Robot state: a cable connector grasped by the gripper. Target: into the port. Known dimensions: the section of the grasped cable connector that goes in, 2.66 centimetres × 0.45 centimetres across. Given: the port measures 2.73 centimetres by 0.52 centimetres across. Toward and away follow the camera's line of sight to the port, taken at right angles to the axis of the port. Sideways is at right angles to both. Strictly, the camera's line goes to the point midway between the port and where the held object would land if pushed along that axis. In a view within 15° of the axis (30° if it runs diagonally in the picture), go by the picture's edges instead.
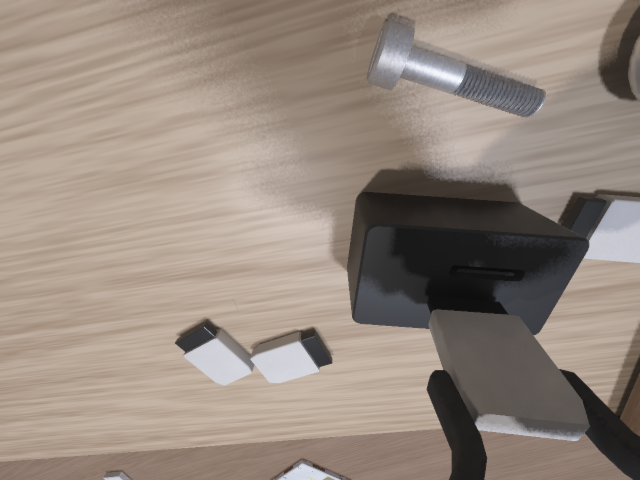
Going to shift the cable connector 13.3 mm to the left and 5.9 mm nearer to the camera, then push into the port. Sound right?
No. That move goes the wrong way. Swing the cable connector's rear end 4° to the right, pivoting on its tip. Roll it 3° clockwise, as seen from its rear end. Shift the cable connector 13.3 mm to the right and 5.9 mm nearer to the camera. Then push it straight in.
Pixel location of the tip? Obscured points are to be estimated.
x=462, y=303
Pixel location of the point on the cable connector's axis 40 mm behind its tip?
x=518, y=407
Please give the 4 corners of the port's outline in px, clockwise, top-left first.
x=451, y=264, x=526, y=270, x=521, y=281, x=447, y=276
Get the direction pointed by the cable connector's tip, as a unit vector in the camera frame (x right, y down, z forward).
[0.11, -0.47, 0.88]
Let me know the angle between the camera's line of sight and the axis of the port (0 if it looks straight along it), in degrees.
44°
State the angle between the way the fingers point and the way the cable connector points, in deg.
8°
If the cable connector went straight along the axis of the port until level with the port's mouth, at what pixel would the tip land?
x=461, y=301
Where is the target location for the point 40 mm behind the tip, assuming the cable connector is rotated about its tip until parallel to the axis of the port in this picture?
x=530, y=405
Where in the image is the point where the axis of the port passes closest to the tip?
x=488, y=275
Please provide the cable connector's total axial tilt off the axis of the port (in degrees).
4°
